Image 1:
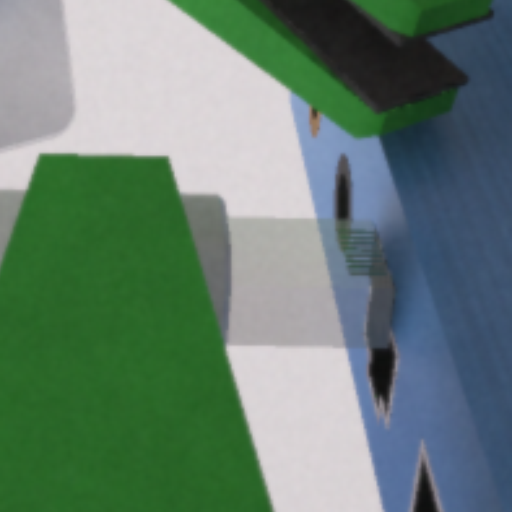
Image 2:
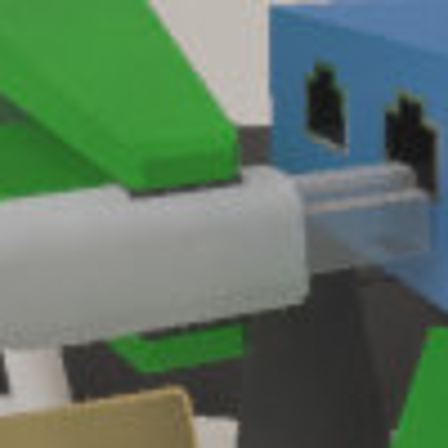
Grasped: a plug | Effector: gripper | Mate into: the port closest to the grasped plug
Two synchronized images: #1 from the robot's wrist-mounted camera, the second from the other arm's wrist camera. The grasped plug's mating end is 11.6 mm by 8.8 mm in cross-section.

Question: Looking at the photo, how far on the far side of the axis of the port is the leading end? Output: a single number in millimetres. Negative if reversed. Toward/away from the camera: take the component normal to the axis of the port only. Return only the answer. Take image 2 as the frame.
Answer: 1.6
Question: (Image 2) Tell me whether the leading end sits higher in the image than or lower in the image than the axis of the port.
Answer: lower
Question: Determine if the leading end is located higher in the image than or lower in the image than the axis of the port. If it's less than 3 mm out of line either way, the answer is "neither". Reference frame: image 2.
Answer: lower
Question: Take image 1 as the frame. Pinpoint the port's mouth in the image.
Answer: [380, 344]
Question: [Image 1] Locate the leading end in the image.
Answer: [381, 282]
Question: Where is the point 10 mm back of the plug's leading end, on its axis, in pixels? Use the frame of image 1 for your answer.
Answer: [276, 279]
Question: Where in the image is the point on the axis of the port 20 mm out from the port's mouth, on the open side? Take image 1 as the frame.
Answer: [174, 339]
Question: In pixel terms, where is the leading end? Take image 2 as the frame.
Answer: [408, 213]
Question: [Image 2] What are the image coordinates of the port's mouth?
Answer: [410, 151]
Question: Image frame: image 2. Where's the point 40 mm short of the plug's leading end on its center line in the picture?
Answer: [59, 268]
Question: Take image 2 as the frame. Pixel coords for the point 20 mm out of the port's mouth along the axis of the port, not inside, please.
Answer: [243, 173]
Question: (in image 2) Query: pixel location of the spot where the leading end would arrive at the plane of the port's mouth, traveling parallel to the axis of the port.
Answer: [413, 212]
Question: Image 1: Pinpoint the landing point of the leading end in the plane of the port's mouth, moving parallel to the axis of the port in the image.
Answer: [388, 282]
